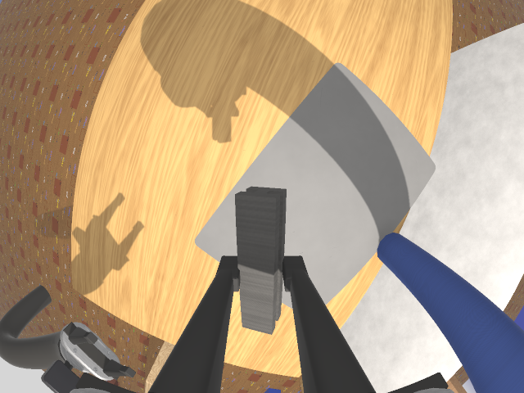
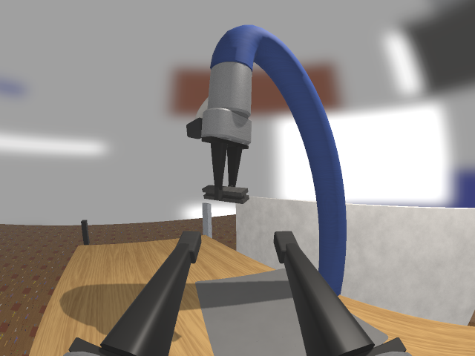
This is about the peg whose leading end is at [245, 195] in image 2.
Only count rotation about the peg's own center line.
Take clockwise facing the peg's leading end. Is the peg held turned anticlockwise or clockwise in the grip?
Anticlockwise

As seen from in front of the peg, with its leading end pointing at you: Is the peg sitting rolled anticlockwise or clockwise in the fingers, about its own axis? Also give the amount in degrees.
Anticlockwise, 20°

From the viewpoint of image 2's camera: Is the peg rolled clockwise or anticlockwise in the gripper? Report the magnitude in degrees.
Anticlockwise, 20°

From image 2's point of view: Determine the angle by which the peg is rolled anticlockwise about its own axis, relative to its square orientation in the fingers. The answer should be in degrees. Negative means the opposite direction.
20
